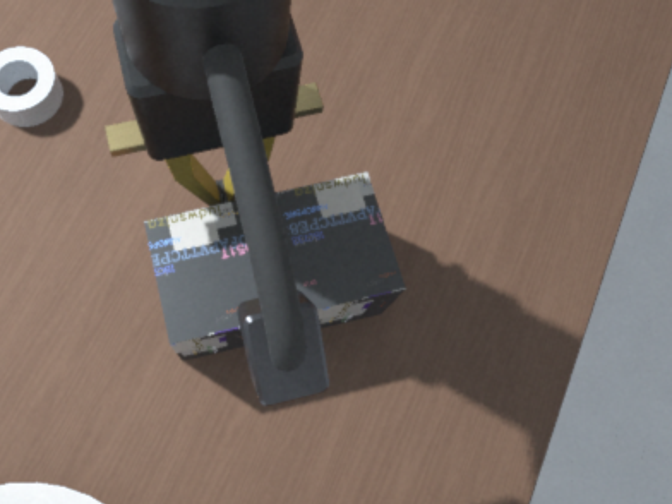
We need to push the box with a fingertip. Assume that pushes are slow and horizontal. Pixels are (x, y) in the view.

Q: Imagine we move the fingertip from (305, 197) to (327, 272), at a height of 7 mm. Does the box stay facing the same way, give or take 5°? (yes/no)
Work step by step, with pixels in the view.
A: In the view, it goes mostly down.
The center of mass is at (270, 271). Projected to the push's height, it's at (269, 281).
The push's line passes right of the center of mass.
Pushing down, right of the center of mass, turns it clockwise.
Answer: no
